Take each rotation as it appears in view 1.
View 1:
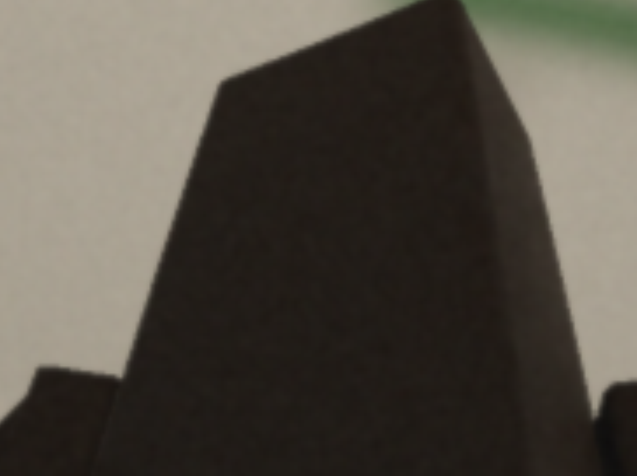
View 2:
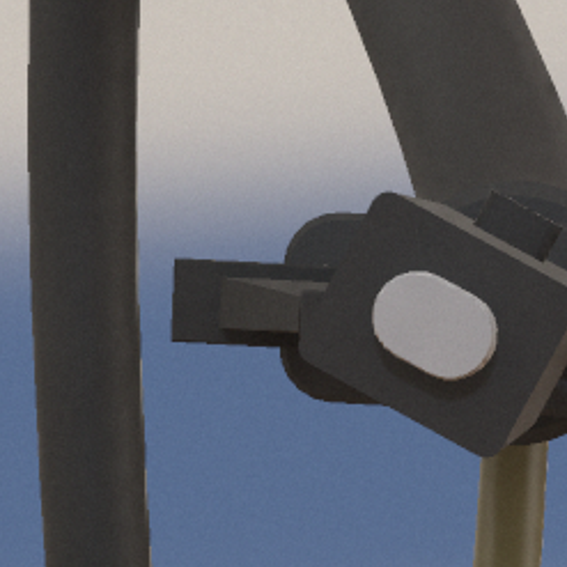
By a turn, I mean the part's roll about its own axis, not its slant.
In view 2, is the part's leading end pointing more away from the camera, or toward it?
toward

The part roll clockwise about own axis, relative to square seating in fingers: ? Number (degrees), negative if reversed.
-25
